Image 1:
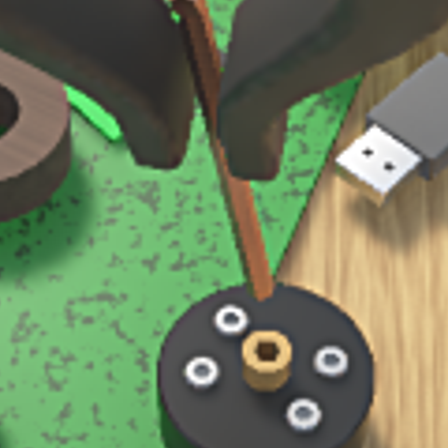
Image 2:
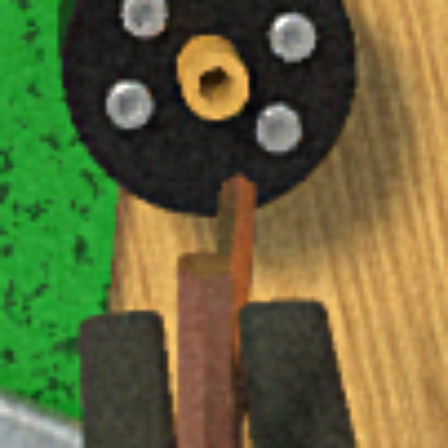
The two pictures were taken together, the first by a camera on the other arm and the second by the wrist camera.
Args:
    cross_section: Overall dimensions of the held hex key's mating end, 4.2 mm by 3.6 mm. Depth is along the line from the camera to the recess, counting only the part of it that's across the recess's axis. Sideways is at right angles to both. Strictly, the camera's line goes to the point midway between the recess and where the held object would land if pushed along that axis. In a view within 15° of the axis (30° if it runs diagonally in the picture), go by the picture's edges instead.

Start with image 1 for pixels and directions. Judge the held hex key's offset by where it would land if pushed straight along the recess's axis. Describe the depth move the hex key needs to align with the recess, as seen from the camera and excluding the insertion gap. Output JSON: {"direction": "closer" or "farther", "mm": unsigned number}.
{"direction": "farther", "mm": 2.9}
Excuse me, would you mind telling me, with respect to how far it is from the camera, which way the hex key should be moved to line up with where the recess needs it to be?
Farther from the camera
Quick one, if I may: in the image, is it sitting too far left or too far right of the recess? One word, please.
left
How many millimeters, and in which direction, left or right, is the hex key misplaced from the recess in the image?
1.5 mm, left
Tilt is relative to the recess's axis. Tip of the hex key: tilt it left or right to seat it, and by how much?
Left by 10.9°
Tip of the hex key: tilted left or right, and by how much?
Right by 10.9°
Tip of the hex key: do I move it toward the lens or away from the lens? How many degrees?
Away from the lens, 3.3°
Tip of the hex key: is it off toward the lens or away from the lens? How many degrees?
Toward the lens, 3.3°
